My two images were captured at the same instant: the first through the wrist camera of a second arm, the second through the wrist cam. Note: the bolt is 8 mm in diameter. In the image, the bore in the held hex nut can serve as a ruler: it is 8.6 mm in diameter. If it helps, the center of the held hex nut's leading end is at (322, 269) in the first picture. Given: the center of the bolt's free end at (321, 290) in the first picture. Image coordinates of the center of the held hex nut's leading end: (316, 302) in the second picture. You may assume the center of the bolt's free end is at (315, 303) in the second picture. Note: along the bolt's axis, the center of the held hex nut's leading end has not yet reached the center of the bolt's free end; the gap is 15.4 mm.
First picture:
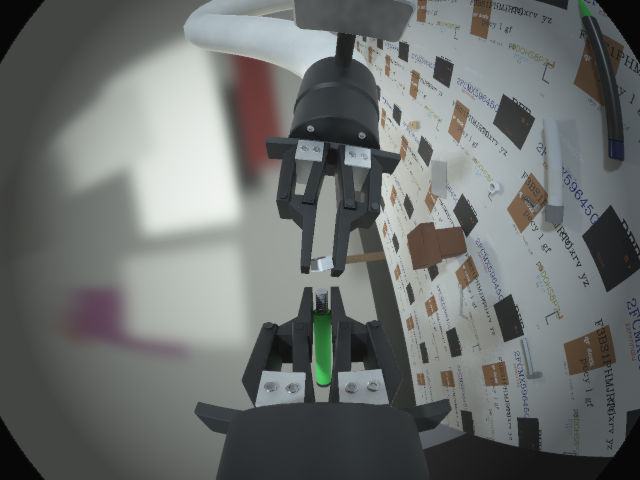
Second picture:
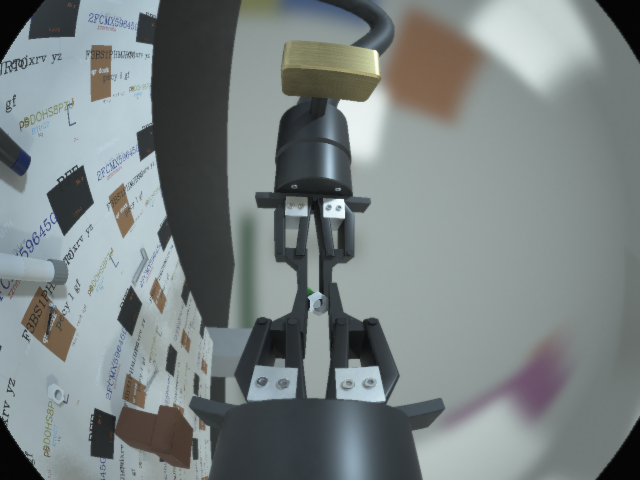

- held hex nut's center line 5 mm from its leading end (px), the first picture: (321, 261)
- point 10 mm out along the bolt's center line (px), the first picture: (321, 275)
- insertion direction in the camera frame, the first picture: [0.02, 0.98, 0.21]
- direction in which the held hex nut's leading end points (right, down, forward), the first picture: [0.20, 0.98, 0.03]
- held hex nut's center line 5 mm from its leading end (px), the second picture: (318, 304)
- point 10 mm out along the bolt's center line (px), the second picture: (317, 305)
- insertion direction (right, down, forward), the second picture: [-0.14, 0.13, 0.98]
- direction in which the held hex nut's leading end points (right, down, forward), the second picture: [-0.31, -0.06, 0.95]
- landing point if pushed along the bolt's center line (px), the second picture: (313, 298)
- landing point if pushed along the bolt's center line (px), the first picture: (323, 293)

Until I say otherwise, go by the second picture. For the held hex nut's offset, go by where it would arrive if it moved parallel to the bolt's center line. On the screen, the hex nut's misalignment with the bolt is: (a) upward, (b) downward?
(a) upward

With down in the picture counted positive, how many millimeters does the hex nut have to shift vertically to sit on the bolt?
3.4 mm

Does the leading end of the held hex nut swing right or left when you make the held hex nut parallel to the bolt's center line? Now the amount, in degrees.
right, 10°

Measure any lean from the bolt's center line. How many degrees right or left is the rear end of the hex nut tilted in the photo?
10° right.

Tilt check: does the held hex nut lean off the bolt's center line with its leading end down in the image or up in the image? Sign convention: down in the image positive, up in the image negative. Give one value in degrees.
-11

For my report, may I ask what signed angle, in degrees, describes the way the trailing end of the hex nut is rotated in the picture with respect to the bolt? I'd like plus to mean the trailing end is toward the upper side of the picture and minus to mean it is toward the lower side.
-11°

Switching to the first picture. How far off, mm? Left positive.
-1.1 mm

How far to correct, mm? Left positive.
1.1 mm

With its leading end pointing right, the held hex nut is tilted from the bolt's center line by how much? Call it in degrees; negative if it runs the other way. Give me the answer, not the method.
10

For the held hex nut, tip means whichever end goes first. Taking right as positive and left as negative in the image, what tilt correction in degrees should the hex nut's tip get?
-10°
